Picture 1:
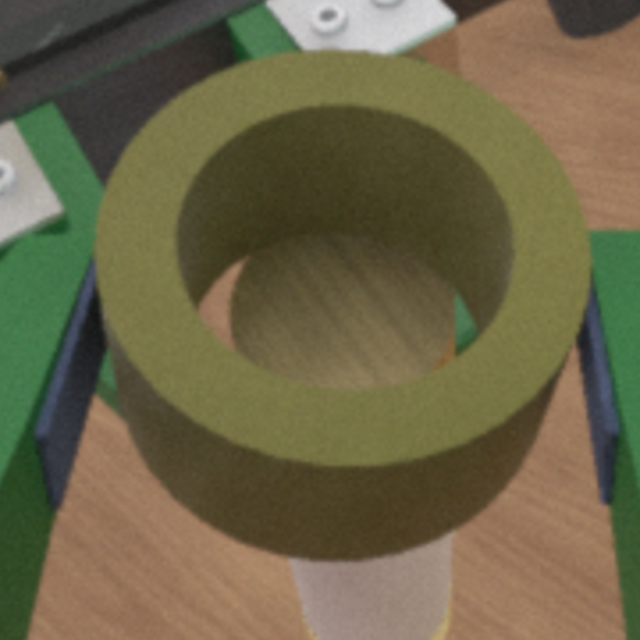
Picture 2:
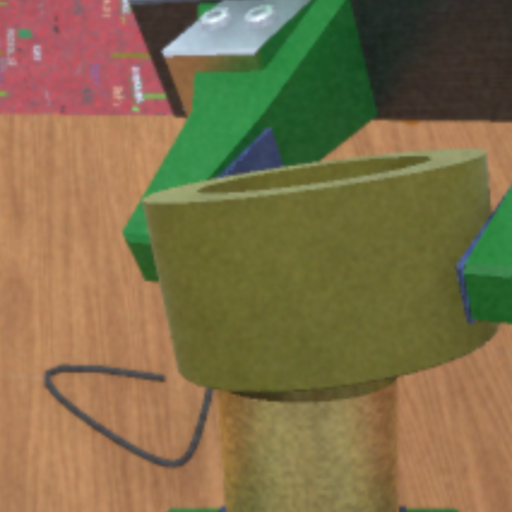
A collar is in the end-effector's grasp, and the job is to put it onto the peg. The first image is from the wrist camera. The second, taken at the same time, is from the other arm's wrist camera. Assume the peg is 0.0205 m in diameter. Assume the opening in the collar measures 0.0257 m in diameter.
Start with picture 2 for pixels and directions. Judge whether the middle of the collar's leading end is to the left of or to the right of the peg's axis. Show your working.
Leading end at [338, 343], peg at [307, 374]
Gap along the axis ≈ 2.3 mm
Pushed straight on, it lands at [338, 362]
Its miss has a component of 31.8 px right
Scale that way ≈ 8.68 px/mm
Offset = 31.8 / 8.68 = 3.7 mm
Answer: Right

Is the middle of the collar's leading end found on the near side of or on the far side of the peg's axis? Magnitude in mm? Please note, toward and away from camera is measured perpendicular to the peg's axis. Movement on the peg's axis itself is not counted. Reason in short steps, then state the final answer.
Picture 2: leading end at [338, 343], peg at [307, 374]
Picture 1: leading end at [335, 356], peg at [342, 306]
Let g be the gap along the axis, d the offset away from picture 2's camera, and s the offset to the right in picture 2
s ≈ 3.7 mm
In picture 2 it looks 3.5 mm out along the axis: 0.96 g + 0.28 d = 3.5
In picture 1 it looks -4.2 mm out along the axis: 0.46 g - 0.79 d - 0.39 s = -4.2
Solving: g = 2.2 mm, d = 4.8 mm
Answer: 4.8 mm to the far side

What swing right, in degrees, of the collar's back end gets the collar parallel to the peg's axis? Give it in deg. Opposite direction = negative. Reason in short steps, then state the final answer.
Leading end at [338, 343]
10 mm back along its center line: [325, 256]
If it were straight, that would be at [336, 255]
The difference has a component of 10.3 px left
At about 8.89 px/mm, that's 10.3 / 8.89 = 1.2 mm
Its back end leans asin(1.2 / 10) = 7° that way, so its leading end points right
Answer: 7

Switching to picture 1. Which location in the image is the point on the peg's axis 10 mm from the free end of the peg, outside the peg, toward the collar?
[336, 252]

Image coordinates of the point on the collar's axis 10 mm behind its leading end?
[341, 297]

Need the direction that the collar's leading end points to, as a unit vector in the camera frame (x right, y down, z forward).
[-0.10, 0.54, 0.84]

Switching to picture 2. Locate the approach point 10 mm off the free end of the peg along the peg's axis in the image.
[304, 285]

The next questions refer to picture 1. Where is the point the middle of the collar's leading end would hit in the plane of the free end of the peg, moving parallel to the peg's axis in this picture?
[337, 368]
